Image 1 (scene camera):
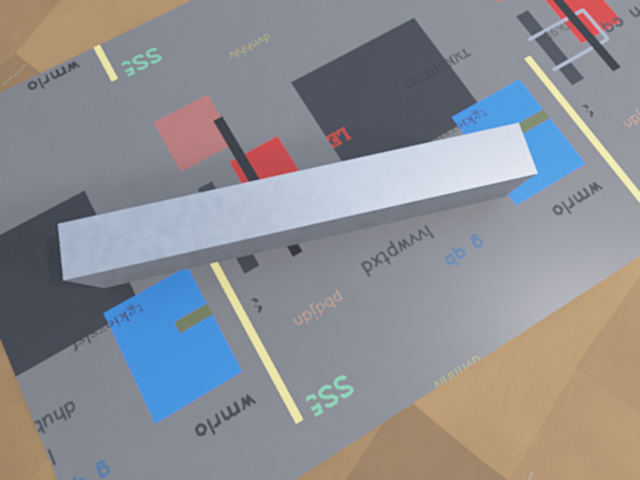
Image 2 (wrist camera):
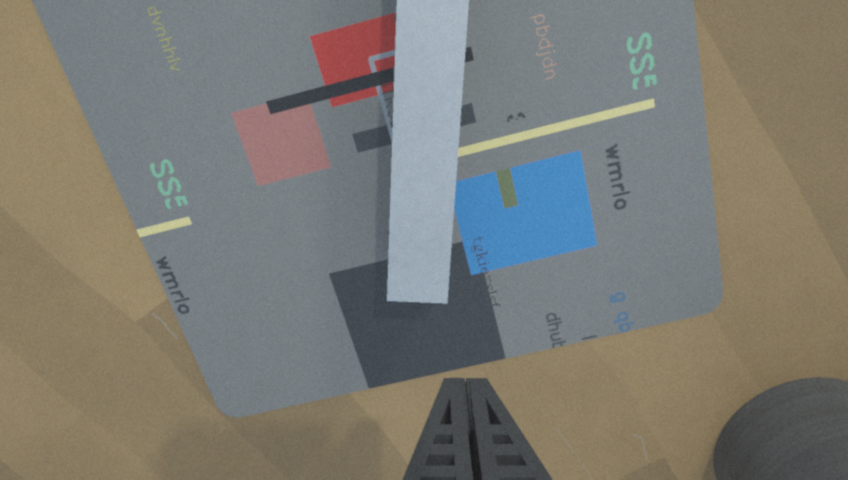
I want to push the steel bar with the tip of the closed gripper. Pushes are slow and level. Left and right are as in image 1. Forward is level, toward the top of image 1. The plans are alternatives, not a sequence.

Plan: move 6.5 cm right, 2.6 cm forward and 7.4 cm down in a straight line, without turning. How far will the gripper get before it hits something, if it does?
All the way

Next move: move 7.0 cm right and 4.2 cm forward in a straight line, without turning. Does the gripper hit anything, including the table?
No.

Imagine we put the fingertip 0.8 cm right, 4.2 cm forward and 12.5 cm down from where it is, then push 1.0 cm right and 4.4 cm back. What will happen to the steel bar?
It slides, and turns counterclockwise by about 20° (seen from above).

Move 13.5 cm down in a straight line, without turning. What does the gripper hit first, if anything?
The steel bar

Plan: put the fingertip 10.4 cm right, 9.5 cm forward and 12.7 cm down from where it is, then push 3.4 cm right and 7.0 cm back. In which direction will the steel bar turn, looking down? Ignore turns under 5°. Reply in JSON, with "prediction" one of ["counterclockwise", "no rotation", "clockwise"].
{"prediction": "clockwise"}

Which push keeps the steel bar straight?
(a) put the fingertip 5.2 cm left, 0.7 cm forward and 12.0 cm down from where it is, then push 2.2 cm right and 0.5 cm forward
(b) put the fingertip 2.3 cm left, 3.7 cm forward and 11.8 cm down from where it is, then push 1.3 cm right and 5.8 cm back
(a)
